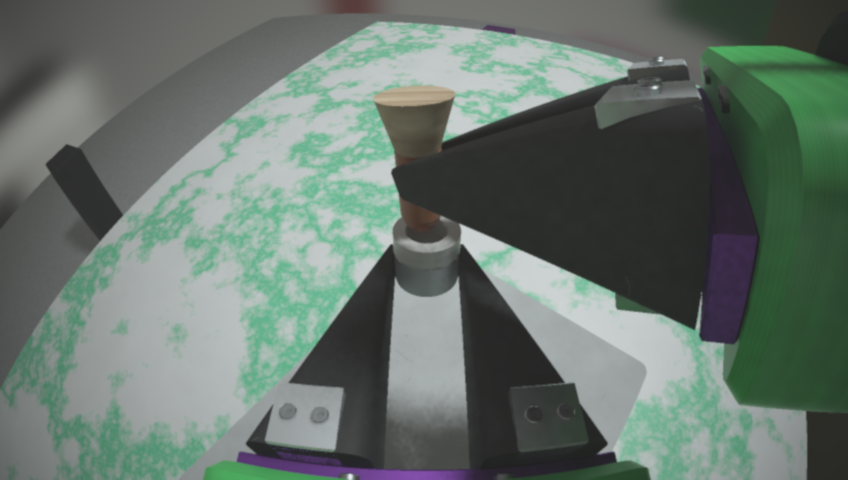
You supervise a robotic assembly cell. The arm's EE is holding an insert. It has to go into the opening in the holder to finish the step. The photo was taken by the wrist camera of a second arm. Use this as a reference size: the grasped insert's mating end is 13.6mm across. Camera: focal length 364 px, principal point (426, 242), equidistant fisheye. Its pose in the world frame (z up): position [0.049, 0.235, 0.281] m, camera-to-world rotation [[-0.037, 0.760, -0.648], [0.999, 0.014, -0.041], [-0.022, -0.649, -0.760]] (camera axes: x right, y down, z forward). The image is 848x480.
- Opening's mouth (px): (426, 229)
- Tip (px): (422, 226)
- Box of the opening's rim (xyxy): [406, 218, 447, 242]
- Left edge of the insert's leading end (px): (413, 227)
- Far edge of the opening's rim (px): (426, 218)
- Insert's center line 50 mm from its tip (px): (414, 95)
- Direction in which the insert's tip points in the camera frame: [0.05, 0.79, 0.61]
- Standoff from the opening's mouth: 0 mm
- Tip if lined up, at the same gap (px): (426, 229)
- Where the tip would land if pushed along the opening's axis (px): (422, 227)
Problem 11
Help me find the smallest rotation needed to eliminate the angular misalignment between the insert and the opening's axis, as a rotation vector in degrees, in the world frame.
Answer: [-3, 1, 0]
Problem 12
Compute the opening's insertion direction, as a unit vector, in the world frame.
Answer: [0.18, -0.01, -0.98]
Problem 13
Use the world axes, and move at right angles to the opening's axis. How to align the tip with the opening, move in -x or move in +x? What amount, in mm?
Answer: +x, 1 mm
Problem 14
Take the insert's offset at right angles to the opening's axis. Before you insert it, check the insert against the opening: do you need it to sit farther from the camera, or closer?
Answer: Closer
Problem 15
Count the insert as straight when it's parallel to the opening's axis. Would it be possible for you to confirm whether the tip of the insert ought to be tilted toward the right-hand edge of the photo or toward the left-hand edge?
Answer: It ought to be tilted toward the left-hand edge.
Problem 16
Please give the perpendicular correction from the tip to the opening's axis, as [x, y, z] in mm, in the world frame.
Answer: [1.3, 1.7, 0.2]
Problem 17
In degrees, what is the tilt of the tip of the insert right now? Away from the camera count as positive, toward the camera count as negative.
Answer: -2°
